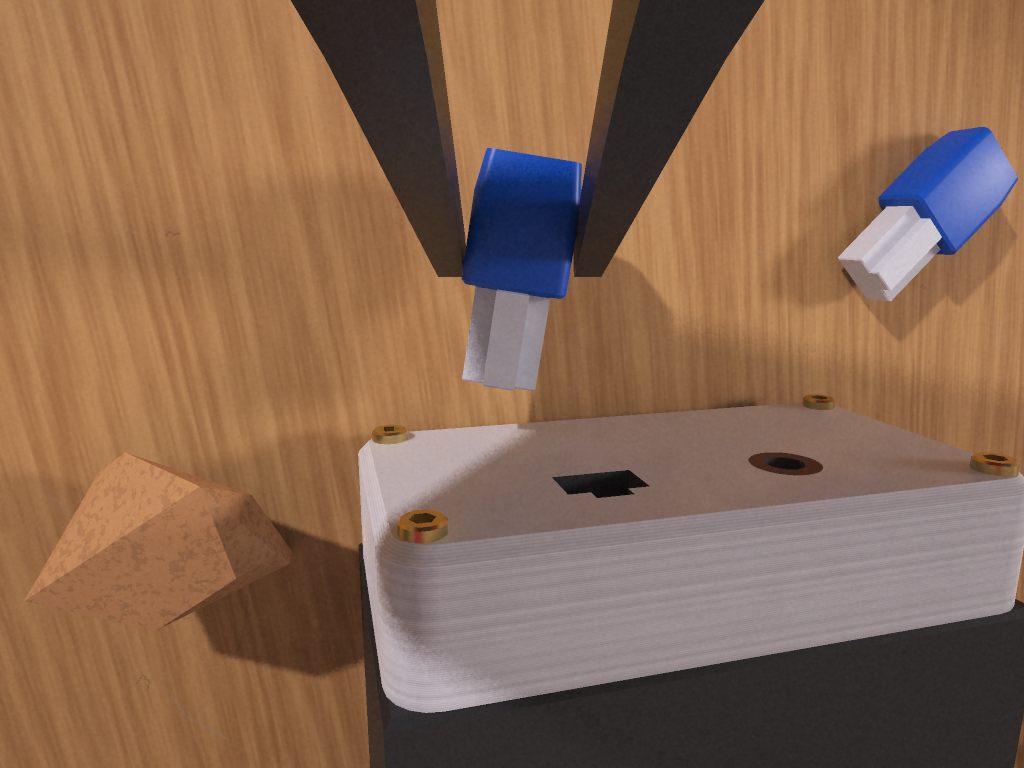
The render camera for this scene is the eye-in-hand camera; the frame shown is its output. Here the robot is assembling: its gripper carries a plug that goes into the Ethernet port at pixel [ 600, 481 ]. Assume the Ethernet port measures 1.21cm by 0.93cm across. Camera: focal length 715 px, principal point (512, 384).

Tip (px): (498, 382)
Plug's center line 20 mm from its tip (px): (518, 257)
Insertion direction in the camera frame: [0.00, 0.98, 0.22]
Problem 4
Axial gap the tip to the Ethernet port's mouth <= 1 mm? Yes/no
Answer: No
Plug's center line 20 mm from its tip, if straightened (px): (498, 256)
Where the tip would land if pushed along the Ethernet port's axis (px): (499, 445)
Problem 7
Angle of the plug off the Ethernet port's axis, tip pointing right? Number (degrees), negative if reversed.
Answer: -9
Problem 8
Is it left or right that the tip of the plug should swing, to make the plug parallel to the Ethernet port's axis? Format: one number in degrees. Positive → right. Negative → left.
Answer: 9
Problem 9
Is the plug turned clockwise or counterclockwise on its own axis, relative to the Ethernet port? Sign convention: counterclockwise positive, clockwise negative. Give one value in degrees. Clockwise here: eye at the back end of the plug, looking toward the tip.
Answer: -15
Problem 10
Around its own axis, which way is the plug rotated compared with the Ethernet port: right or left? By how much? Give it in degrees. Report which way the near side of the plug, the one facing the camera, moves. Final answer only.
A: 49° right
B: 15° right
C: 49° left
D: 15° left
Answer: D
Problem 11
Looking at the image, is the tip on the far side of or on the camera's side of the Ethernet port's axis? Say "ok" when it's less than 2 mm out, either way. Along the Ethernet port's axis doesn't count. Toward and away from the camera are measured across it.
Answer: Far side
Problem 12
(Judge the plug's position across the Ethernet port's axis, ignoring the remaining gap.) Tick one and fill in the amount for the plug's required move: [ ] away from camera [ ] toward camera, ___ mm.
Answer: Toward camera, 16.2 mm
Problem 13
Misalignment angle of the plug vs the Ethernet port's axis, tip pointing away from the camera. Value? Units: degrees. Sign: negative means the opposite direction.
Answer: -2
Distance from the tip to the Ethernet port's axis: 22.4 mm
